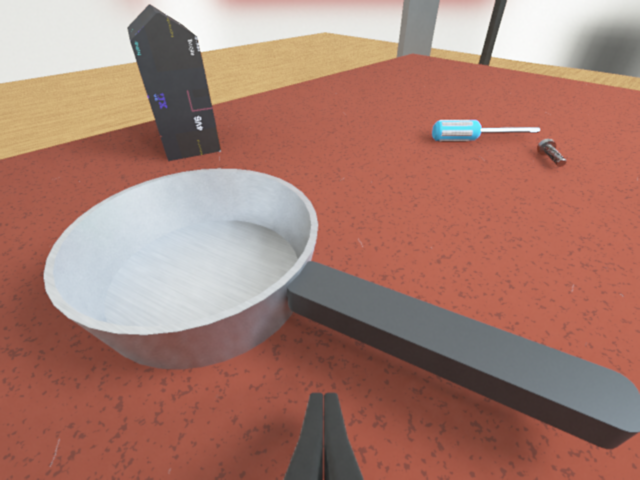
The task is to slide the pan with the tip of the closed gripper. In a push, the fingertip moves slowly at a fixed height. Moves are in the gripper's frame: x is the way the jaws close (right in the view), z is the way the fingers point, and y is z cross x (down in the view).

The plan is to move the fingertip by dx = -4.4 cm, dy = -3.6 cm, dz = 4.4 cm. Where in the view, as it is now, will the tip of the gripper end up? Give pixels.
(238, 297)

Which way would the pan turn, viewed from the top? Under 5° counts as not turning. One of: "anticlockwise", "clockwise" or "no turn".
no turn
